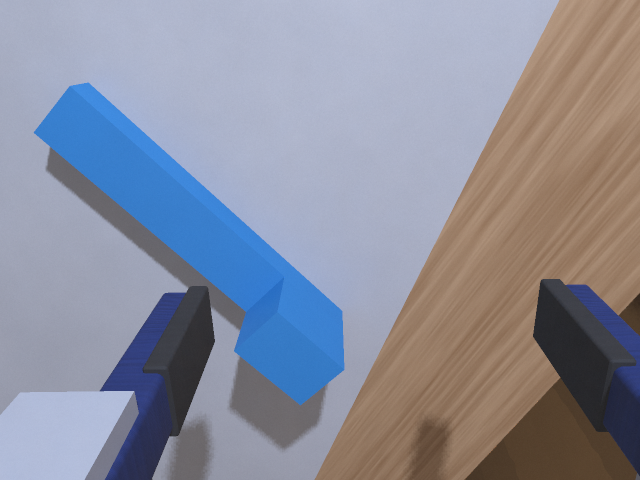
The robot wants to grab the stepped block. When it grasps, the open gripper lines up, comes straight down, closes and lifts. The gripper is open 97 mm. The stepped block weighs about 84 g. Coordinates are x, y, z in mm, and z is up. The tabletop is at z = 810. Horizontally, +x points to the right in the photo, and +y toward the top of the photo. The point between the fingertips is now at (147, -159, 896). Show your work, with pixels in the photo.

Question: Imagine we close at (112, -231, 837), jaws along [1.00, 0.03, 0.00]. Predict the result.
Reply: Open fingertips: (175, 385) and (386, 382)
Their height above the table: 27 mm
Way in: clear.
The fingers overlap it by 21 mm from their tips.
They only catch its edge, so the first finger pushes it aside.
Answer: A finger catches its edge, and pushes it aside.
